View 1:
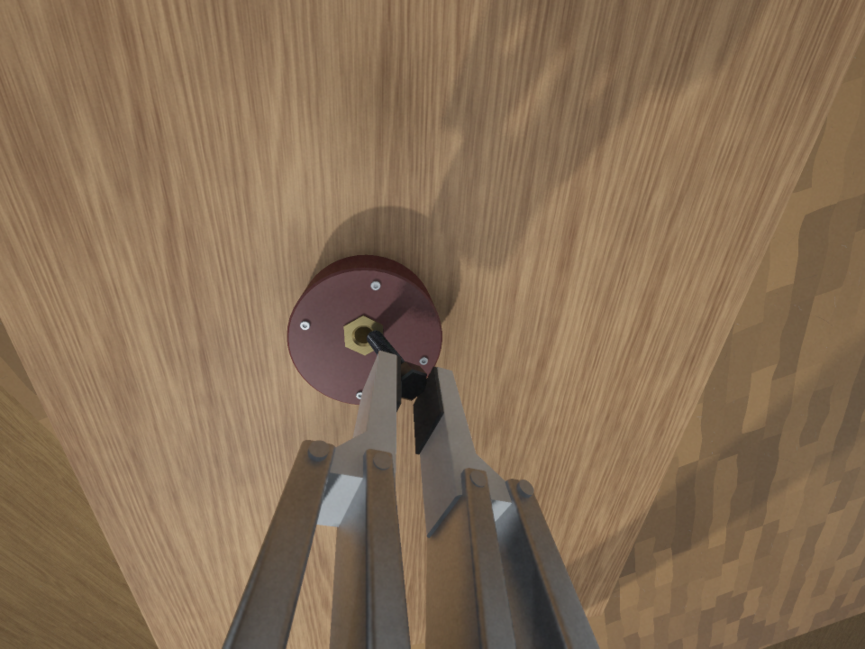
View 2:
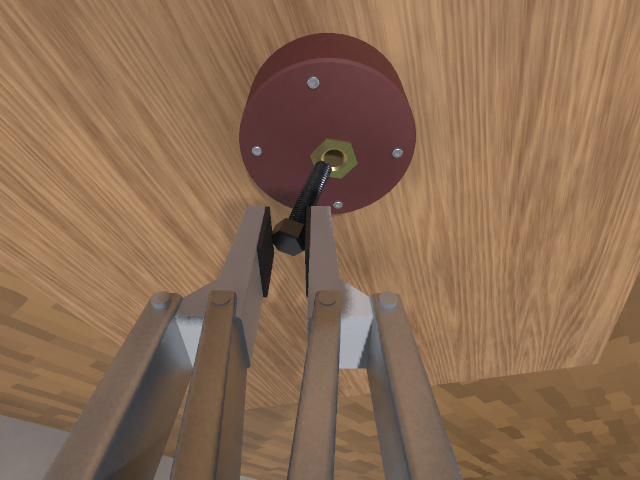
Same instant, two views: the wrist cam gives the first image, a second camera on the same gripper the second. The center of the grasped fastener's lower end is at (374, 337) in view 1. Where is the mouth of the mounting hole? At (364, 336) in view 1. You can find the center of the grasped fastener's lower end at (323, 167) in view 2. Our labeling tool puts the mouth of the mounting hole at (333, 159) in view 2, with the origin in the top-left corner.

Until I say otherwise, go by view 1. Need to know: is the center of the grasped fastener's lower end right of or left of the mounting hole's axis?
Right

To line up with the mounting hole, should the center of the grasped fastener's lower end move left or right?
Left

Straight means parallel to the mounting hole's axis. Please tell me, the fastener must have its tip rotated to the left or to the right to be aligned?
To the right.

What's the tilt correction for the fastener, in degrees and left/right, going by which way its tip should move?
19° right
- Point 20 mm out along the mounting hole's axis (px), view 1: (362, 355)
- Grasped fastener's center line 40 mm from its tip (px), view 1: (407, 379)
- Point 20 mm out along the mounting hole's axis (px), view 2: (335, 187)
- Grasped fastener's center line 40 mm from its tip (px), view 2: (291, 234)
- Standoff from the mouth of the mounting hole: 2.6 mm
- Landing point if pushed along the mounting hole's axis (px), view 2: (323, 164)
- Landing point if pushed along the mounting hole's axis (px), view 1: (374, 335)
